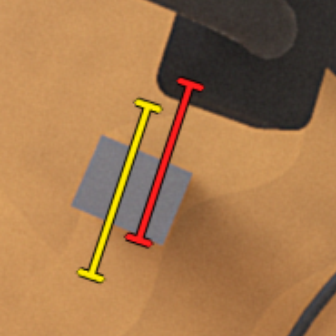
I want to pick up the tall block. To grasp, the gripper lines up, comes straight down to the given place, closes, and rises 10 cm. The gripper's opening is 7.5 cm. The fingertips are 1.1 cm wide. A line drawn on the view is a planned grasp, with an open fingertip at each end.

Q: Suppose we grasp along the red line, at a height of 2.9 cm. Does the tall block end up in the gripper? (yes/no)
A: yes
